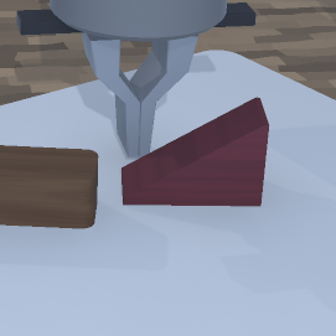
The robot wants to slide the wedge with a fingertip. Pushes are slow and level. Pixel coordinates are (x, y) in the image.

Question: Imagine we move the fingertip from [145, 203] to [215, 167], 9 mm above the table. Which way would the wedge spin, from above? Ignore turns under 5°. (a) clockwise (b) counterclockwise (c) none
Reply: a
